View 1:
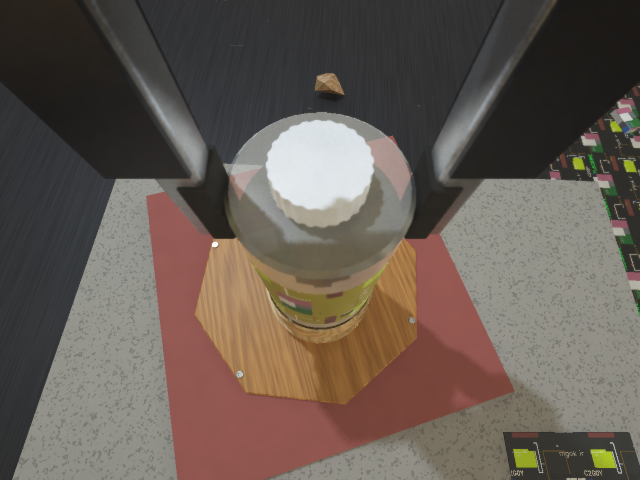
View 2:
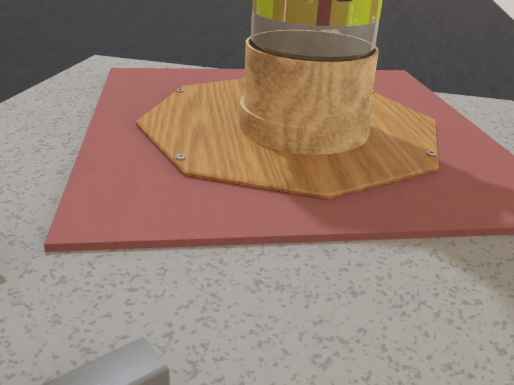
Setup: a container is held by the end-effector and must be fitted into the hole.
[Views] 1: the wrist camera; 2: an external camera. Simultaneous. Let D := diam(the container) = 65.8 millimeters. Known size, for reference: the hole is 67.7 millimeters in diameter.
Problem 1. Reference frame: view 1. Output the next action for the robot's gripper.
It's lined up and straight, so guide it straight in.

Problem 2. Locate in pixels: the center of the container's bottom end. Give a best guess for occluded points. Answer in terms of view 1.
(320, 275)

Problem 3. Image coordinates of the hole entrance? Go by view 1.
(319, 275)

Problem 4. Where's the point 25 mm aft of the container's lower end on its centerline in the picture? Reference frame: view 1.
(320, 263)

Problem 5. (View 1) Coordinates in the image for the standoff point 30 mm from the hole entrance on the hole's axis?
(319, 260)

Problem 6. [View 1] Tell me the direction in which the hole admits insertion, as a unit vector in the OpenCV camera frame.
[0.00, 0.38, 0.92]

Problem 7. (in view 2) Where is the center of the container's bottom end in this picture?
(312, 44)

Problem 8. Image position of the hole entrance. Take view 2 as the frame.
(311, 44)

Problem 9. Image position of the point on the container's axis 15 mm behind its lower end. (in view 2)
(315, 15)

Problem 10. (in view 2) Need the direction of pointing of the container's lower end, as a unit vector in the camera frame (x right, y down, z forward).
[-0.05, 0.87, 0.49]

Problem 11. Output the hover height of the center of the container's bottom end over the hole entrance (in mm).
0.1

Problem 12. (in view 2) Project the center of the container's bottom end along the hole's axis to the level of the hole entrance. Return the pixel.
(312, 44)

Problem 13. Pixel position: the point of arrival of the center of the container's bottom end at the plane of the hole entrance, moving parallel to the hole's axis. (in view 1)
(320, 275)
